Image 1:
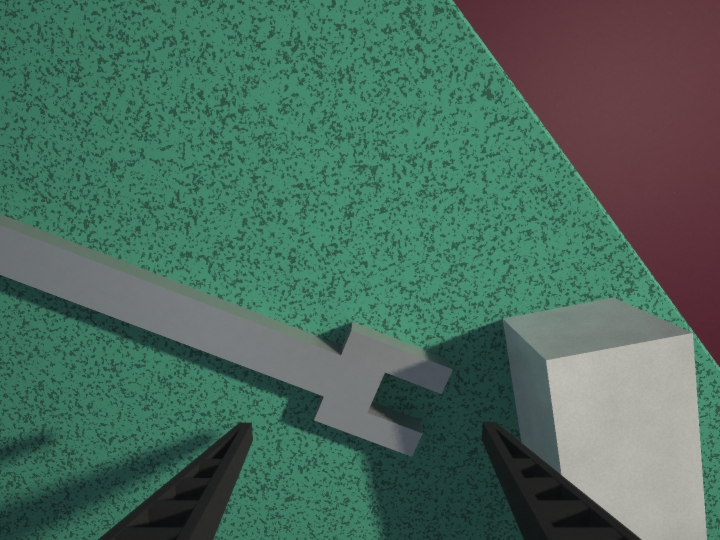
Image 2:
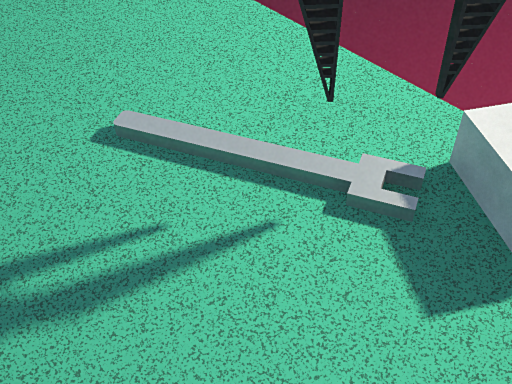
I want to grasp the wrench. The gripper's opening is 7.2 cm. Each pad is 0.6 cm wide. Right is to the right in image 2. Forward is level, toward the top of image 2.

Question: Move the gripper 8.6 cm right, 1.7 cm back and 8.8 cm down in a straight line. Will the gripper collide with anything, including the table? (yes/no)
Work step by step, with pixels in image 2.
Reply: Path of the gripper's tip: (384, 97) to (483, 201)
Height above the table: 7.4 cm to -1.4 cm
After 3.9 cm, a finger hits the block at (474, 124).
Answer: yes
